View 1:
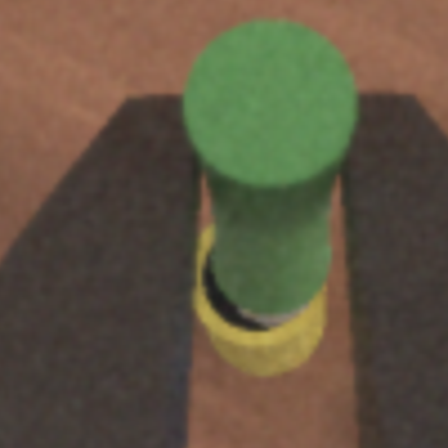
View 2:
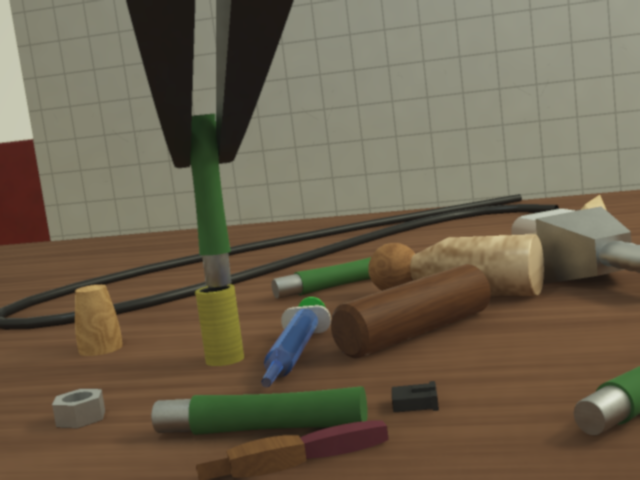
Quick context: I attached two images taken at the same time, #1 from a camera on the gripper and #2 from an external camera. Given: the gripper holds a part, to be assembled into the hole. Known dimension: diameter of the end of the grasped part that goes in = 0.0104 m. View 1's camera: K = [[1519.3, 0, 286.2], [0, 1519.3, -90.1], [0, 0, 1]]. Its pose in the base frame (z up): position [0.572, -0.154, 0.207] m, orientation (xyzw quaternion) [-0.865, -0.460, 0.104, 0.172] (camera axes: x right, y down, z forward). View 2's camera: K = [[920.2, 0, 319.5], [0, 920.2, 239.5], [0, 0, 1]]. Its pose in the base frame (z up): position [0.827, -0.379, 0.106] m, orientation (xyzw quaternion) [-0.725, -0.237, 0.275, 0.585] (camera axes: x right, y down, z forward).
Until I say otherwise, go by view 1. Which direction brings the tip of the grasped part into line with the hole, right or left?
left
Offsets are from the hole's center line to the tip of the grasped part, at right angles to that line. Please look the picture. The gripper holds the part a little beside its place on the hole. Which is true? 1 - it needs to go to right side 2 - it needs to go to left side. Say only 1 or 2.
2
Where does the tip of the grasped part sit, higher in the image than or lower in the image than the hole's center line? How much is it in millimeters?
1 mm lower
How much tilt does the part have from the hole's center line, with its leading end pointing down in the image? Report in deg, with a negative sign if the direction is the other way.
+1
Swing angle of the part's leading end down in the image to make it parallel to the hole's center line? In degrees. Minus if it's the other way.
-1
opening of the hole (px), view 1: (256, 275)
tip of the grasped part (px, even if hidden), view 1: (271, 278)
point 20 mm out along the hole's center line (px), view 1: (248, 241)
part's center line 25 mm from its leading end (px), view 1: (271, 230)
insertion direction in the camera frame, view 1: [0.02, 0.39, 0.92]
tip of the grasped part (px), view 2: (218, 284)
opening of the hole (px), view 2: (214, 288)
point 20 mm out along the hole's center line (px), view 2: (207, 240)
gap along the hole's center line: 2 mm
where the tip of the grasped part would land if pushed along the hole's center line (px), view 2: (219, 288)
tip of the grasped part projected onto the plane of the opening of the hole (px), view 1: (271, 281)
